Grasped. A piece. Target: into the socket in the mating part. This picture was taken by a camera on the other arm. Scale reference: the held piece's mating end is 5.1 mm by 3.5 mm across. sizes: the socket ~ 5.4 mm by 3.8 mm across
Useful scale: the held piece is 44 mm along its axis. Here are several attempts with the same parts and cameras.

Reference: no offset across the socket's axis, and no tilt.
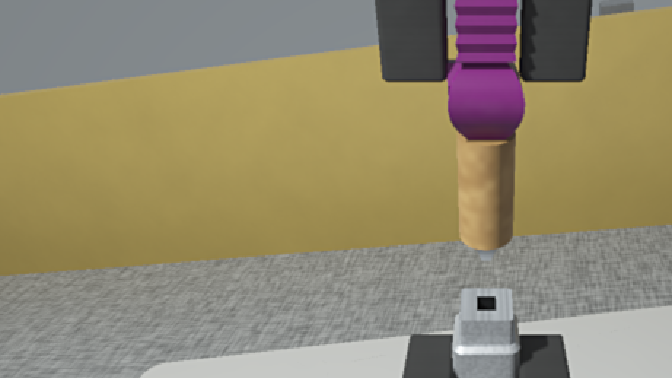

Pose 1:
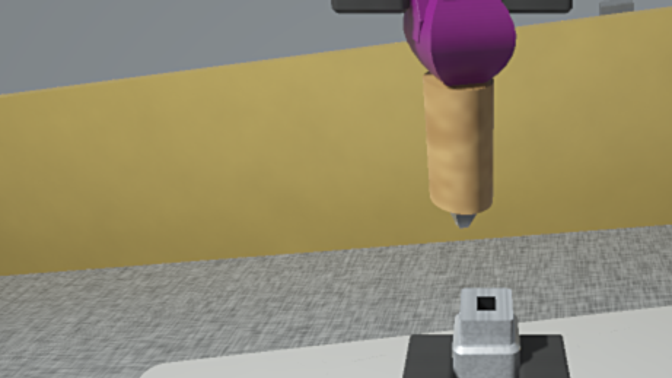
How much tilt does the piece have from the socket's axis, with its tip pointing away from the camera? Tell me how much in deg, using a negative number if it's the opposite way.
2
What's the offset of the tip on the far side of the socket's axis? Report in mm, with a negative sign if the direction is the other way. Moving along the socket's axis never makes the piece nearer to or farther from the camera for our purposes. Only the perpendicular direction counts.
-7.5

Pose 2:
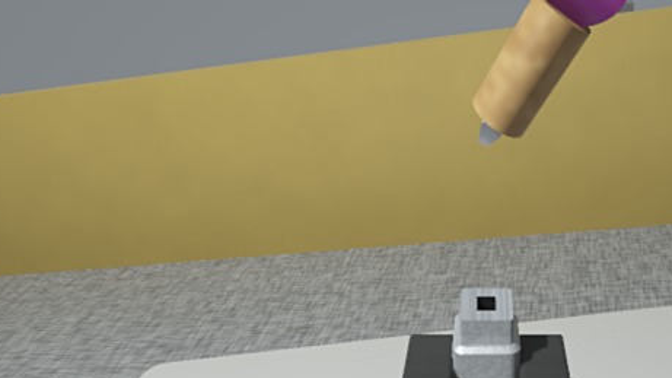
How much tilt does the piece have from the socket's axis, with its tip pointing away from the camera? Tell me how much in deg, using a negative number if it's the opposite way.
6
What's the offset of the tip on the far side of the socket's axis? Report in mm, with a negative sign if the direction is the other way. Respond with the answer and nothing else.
1.2

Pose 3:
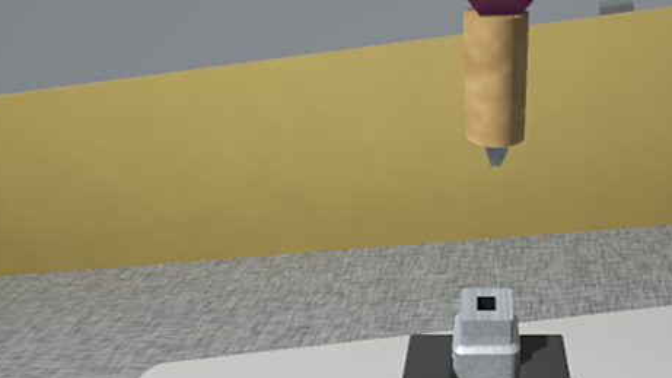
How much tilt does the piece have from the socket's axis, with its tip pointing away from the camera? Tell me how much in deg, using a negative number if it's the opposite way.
1
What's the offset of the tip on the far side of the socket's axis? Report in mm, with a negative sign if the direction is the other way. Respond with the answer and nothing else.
1.4

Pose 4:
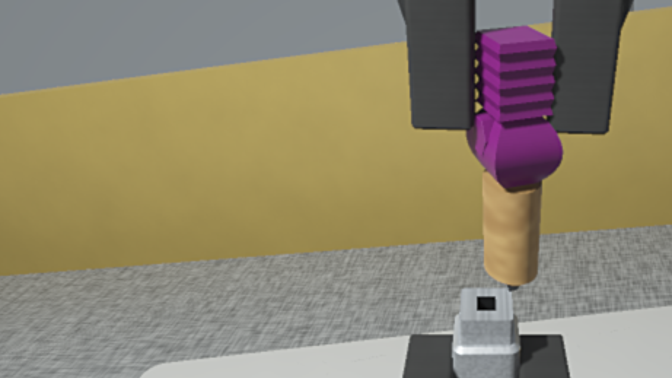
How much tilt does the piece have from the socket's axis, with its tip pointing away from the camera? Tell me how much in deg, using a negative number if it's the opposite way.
4
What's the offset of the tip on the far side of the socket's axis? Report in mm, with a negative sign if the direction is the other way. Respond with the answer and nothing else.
1.5
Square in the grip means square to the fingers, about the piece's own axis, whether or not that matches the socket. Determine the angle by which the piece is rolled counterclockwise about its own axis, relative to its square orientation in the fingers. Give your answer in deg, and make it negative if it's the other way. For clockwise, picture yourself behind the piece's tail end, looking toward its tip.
24

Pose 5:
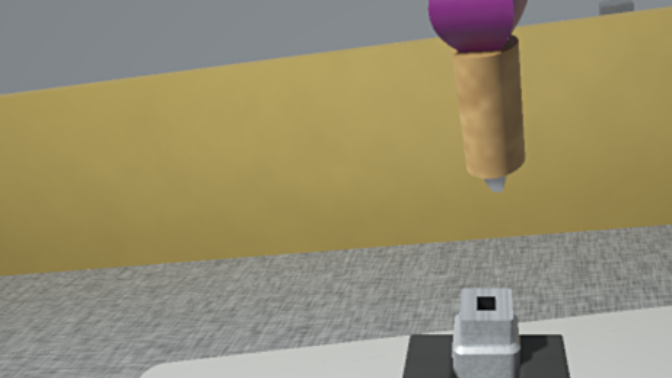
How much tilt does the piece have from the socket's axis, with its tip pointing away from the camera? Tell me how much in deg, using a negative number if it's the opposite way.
5
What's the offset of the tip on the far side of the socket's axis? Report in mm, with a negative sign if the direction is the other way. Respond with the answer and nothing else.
-0.4

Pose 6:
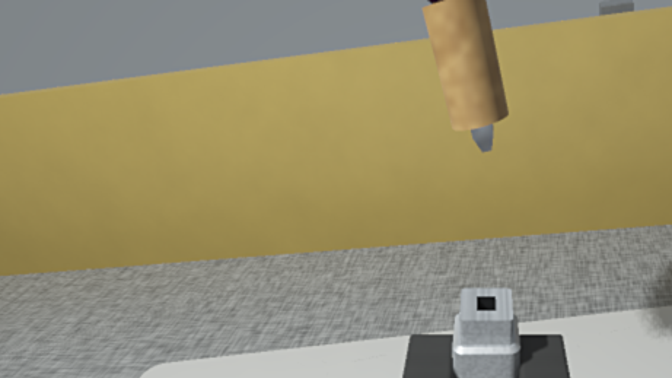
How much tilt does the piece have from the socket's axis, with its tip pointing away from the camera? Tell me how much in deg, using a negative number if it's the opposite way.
-6
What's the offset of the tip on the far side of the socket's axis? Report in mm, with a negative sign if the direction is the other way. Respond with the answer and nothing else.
2.6

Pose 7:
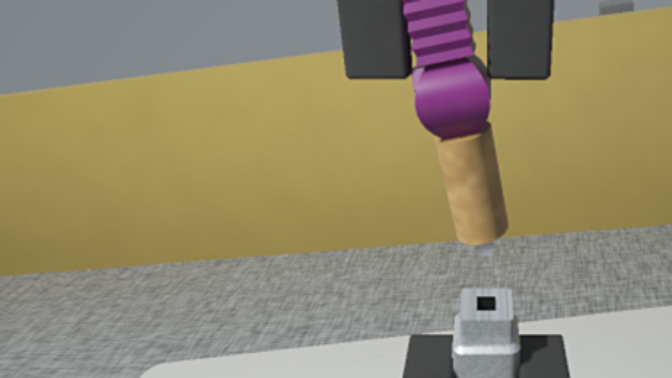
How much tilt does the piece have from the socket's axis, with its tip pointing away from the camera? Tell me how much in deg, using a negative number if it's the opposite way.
-2
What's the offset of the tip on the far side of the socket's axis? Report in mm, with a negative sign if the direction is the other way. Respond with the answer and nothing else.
1.6
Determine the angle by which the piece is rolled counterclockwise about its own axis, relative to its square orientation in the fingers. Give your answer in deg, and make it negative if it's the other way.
0
